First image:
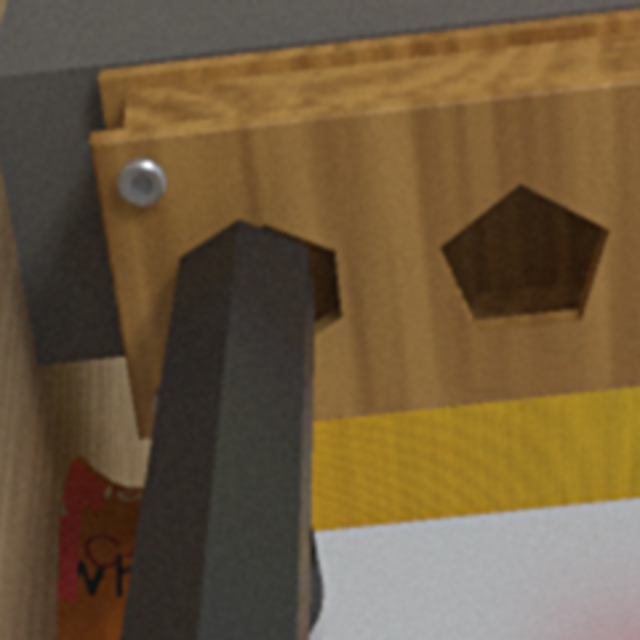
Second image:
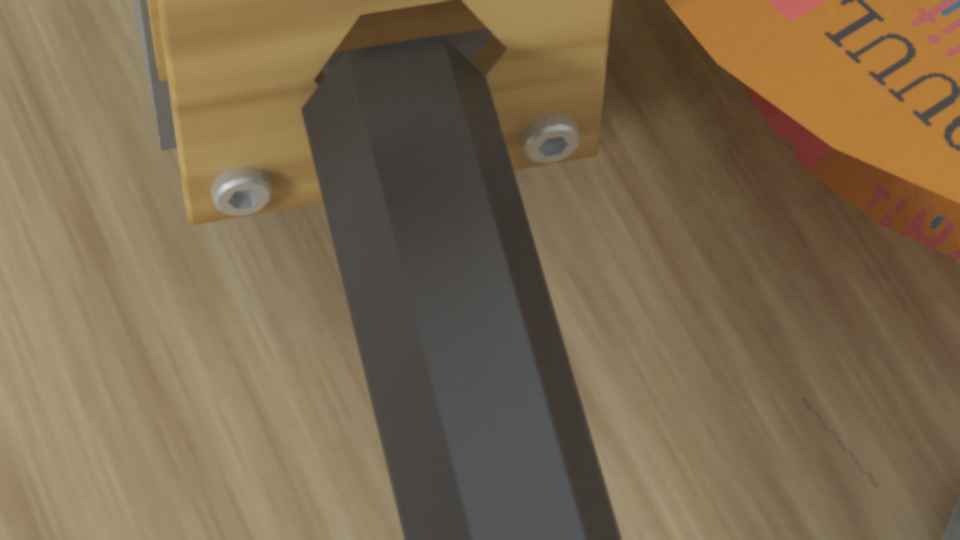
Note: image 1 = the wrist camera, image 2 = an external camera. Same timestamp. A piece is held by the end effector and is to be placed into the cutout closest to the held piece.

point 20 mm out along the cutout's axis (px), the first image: (278, 378)
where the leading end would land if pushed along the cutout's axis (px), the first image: (247, 281)
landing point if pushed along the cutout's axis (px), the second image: (392, 88)
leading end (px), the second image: (394, 93)
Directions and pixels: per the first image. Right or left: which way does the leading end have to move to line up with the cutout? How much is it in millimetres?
right, 3.1 mm
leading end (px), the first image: (247, 284)
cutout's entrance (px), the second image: (410, 64)
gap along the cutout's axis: 0.6 mm
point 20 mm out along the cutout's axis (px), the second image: (457, 230)
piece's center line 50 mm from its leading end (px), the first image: (226, 537)
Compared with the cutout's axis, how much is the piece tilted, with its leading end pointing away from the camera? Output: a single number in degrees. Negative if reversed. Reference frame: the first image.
-1
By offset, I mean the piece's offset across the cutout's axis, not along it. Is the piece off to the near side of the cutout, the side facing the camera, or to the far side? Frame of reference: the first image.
near
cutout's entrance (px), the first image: (273, 291)
